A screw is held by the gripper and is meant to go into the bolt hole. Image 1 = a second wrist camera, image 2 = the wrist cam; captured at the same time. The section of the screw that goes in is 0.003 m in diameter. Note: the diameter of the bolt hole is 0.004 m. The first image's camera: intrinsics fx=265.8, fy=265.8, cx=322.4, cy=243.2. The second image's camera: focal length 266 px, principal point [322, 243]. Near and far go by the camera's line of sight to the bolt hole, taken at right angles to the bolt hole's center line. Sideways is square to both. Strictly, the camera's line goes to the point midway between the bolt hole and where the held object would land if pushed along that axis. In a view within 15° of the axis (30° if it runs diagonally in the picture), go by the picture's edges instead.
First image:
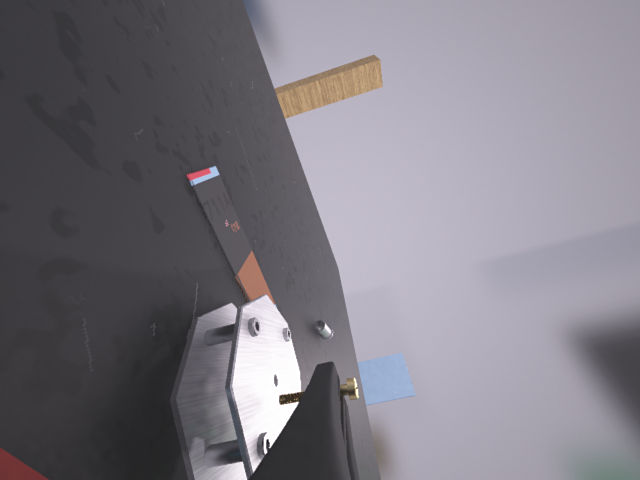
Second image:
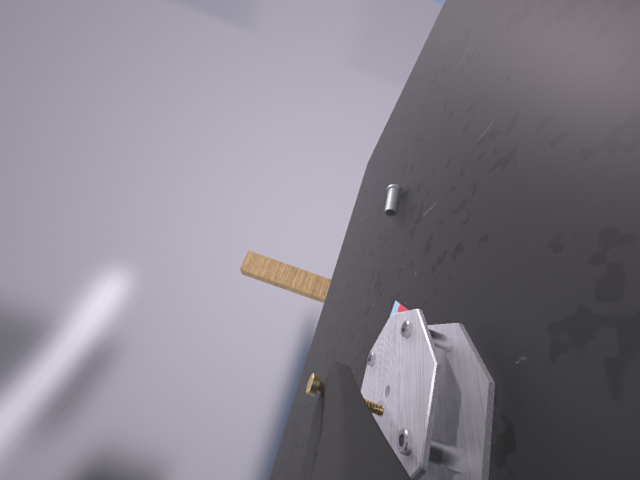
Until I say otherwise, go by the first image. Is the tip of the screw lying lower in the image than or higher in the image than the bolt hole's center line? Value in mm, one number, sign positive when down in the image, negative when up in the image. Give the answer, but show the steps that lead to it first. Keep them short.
Leading end at [280, 399], bolt hole at [275, 380]
Gap along the axis ≈ 3.6 mm
Pushed straight in, it lands at [268, 402]
Its miss has a component of 20.1 px down in the image
Scale that way ≈ 3.53 px/mm
Offset = 20.1 / 3.53 = 5.7 mm
Final answer: +5.7
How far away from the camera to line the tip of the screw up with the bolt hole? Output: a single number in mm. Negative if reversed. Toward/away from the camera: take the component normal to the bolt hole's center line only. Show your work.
The first image: leading end at [280, 399], bolt hole at [275, 380]
The second image: leading end at [382, 411], bolt hole at [387, 391]
Let g be the gap along the axis, d the offset away from the first image's camera, and s the offset downward in the first image
s ≈ 5.7 mm
In the first image it looks 0.6 mm out along the axis: 0.93 g + 0.36 d - 0.01 s = 0.6
In the second image it looks 5.5 mm across the axis (down is positive): -0.95 d - 0.3 s = 5.5
Solving: g = 3.6 mm, d = -7.6 mm
Final answer: +7.6
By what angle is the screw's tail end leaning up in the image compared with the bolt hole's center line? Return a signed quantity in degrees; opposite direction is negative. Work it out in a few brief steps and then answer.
Leading end at [280, 399]
20 mm back along its center line: [345, 389]
If it were straight, that would be at [344, 386]
The difference has a component of 3.5 px down in the image
At about 3.89 px/mm, that's 3.5 / 3.89 = 0.9 mm
Its tail end leans asin(0.9 / 20) = 3° that way, so its leading end points up in the image
Final answer: -3
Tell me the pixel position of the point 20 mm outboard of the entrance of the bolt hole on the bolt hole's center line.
[333, 367]
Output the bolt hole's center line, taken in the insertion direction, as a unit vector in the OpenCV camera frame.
[-0.96, 0.26, 0.10]
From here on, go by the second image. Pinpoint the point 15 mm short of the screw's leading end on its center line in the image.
[335, 393]
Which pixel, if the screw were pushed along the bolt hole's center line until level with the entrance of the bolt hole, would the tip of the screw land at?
[393, 415]
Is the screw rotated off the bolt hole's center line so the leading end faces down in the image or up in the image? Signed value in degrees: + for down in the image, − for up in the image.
+2
